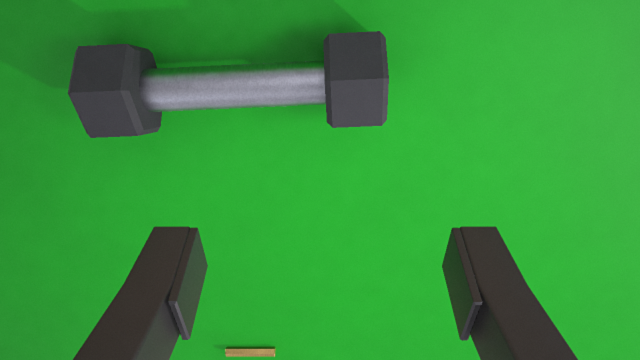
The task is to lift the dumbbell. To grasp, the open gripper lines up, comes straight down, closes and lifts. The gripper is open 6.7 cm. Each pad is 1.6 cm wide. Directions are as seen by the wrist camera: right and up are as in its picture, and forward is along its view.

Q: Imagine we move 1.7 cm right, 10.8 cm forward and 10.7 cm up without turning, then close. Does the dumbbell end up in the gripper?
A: No

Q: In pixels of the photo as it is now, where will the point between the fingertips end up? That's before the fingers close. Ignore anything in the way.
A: [354, 6]

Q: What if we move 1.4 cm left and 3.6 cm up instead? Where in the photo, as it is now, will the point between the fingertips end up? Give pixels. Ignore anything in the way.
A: [274, 115]

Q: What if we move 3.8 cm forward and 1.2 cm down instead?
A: [323, 264]

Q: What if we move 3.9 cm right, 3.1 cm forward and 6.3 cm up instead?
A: [436, 49]

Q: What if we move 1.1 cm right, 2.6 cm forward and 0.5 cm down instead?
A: [357, 251]

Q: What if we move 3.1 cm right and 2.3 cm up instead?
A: [436, 161]

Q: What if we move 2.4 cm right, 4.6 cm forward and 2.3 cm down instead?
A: [386, 289]

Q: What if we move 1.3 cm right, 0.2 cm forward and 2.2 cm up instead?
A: [371, 166]

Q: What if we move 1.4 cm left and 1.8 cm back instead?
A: [264, 257]
